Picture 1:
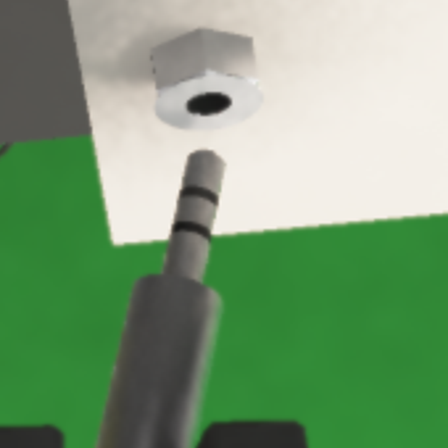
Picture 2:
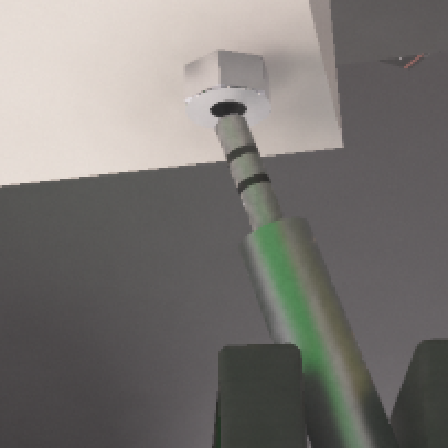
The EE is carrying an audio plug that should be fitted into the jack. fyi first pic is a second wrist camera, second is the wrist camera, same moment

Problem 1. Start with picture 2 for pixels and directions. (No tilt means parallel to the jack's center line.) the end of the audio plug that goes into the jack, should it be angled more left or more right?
right
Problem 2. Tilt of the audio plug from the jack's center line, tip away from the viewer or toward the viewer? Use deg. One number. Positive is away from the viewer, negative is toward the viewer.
-2
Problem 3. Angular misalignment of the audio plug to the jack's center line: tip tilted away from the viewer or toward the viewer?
Toward
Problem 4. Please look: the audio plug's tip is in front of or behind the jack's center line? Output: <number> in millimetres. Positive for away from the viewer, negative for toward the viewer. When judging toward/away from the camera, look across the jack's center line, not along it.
-3.6
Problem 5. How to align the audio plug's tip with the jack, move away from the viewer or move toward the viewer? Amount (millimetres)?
Away, 3.6 mm
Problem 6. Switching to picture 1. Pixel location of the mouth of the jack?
(208, 103)
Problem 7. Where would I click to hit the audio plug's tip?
(207, 156)
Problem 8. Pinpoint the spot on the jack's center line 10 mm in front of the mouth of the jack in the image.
(222, 206)
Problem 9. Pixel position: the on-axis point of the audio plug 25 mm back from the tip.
(151, 418)
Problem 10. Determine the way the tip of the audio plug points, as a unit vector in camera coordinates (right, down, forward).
[0.27, -0.80, 0.54]
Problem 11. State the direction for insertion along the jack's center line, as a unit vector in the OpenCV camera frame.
[-0.02, -0.85, 0.53]
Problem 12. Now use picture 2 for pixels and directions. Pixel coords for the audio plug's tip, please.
(228, 119)
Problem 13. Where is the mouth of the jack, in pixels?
(228, 109)
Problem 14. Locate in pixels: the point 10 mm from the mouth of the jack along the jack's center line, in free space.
(231, 191)
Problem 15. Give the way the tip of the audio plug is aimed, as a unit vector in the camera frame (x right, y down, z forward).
[-0.32, -0.81, 0.49]
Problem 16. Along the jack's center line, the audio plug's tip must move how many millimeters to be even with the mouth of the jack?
3.3 mm
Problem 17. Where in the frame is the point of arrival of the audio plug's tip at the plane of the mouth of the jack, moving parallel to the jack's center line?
(227, 92)
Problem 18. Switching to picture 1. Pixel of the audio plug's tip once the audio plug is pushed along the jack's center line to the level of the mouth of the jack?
(203, 124)
